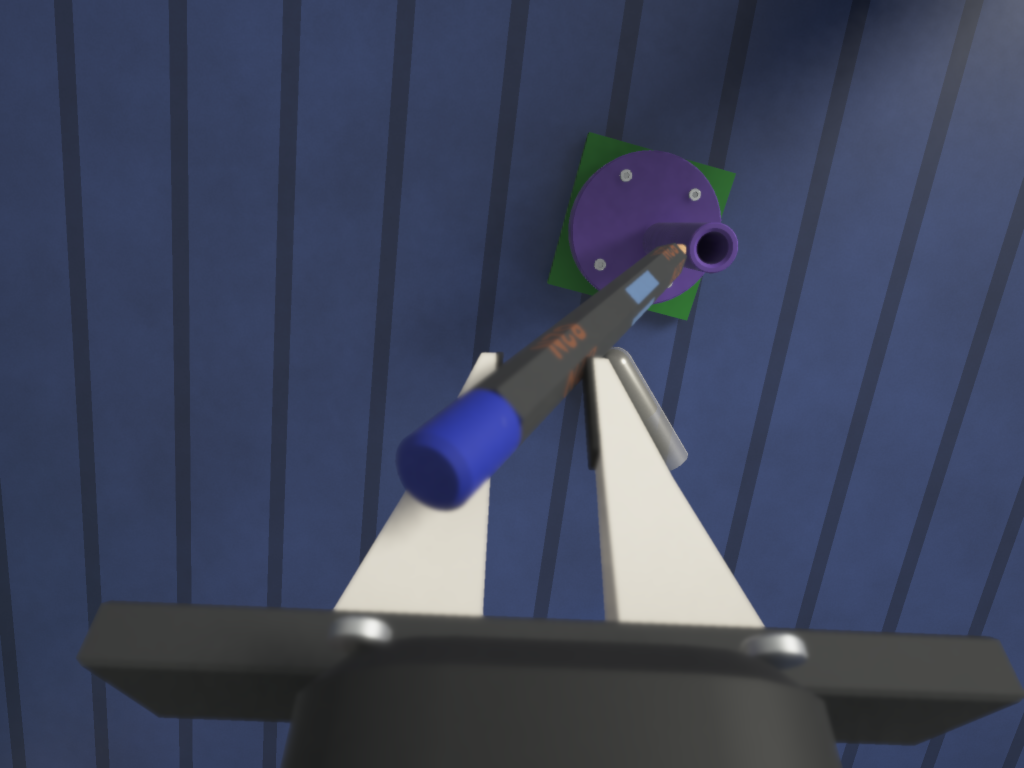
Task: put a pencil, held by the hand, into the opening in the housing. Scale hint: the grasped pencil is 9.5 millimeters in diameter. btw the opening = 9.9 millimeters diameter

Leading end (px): [684, 246]
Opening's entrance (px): [713, 248]
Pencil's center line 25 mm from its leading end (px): [666, 262]
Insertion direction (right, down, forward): [-0.01, -0.25, 0.97]
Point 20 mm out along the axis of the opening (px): [736, 251]
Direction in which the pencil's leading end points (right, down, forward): [0.42, -0.36, 0.83]
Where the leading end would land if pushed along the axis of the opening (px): [678, 245]
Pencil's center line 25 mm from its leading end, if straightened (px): [711, 249]
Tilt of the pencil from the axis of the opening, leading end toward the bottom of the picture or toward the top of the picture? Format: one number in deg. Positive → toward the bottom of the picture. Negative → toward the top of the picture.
-11
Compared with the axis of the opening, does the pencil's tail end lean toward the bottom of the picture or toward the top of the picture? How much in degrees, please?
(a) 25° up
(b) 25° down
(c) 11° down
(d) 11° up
c
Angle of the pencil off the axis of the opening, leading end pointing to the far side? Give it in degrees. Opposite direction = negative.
24
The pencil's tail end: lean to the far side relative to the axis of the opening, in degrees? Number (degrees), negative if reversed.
-24
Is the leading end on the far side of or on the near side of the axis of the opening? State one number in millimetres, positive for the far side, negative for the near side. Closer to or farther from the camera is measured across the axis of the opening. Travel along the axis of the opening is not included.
-10.9
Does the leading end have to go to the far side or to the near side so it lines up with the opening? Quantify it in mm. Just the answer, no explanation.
10.9 mm to the far side
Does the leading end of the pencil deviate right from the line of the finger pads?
Yes
